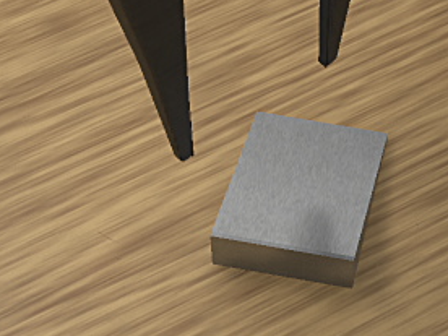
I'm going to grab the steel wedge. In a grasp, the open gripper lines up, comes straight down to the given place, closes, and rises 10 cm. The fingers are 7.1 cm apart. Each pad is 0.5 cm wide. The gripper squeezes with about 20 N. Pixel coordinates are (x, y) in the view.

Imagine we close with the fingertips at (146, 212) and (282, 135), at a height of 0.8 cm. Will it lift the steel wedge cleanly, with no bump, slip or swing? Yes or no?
No
